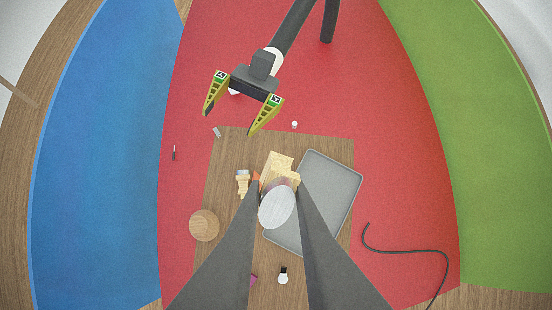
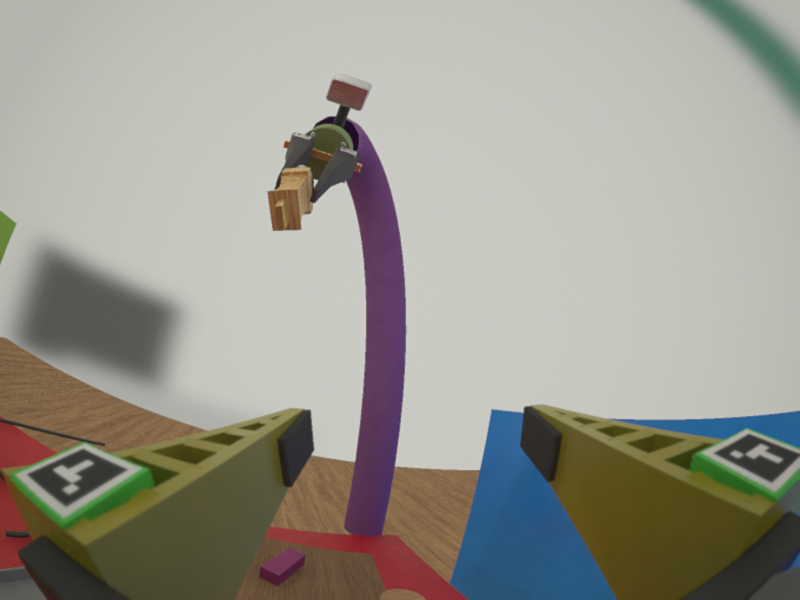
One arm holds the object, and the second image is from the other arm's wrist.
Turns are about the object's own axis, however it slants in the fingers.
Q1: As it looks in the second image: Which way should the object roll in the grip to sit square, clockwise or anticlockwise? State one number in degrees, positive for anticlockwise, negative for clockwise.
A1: -21
